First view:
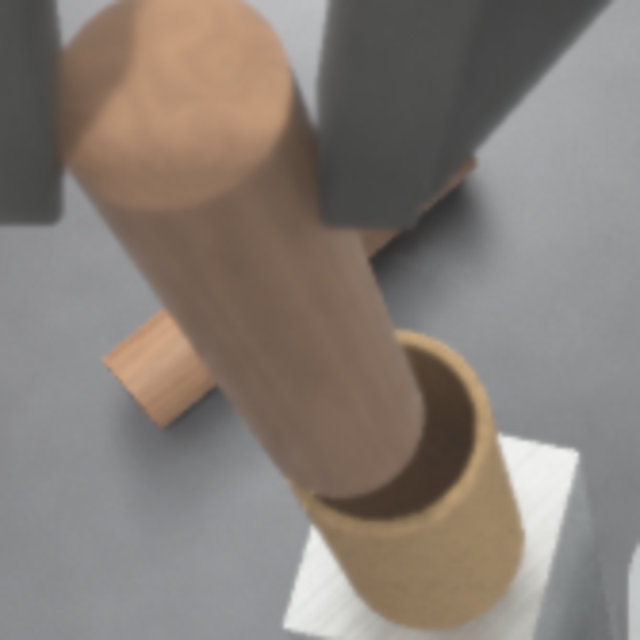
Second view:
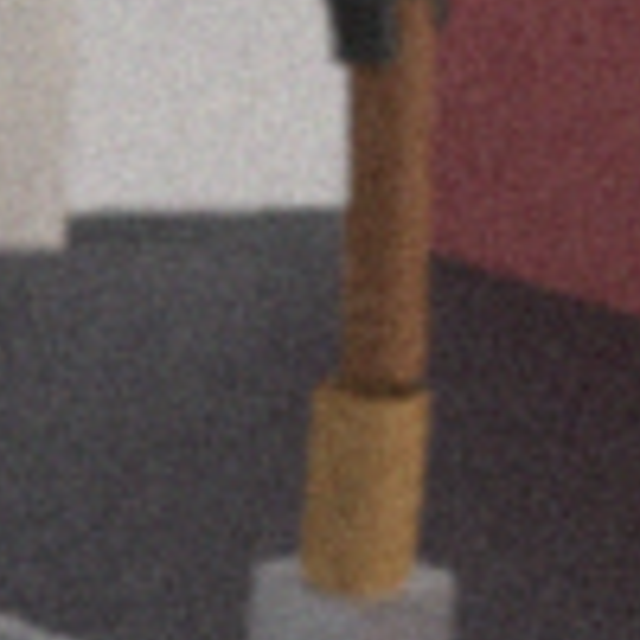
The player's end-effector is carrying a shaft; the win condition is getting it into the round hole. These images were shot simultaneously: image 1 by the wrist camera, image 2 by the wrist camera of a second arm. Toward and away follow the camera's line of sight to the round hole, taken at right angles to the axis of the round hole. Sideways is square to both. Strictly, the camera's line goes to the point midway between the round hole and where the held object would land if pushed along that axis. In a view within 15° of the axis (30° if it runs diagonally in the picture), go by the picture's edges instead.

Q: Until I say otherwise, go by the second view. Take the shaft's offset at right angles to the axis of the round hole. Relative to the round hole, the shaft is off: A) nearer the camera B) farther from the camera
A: B
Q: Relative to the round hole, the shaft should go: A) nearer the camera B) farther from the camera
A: A
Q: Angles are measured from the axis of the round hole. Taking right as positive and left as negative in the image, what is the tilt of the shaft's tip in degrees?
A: 3°
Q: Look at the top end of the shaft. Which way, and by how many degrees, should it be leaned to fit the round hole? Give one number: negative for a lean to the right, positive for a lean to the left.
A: -3°
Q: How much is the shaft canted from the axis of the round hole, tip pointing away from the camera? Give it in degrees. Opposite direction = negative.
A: -1
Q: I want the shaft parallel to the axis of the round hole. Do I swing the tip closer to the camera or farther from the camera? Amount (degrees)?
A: Farther, 1°
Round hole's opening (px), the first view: [382, 429]
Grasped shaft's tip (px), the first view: [341, 418]
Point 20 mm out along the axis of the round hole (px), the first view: [348, 353]
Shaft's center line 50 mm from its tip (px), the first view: [234, 217]
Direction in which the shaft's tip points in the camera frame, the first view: [0.16, 0.33, 0.93]
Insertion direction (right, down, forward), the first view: [0.17, 0.38, 0.91]
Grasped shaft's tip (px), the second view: [382, 370]
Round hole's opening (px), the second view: [371, 389]
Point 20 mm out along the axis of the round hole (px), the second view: [380, 285]
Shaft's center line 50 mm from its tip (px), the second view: [388, 105]
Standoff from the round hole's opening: 3.1 mm
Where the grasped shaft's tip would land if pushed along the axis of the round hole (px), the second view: [380, 386]
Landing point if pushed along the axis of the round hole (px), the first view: [347, 429]
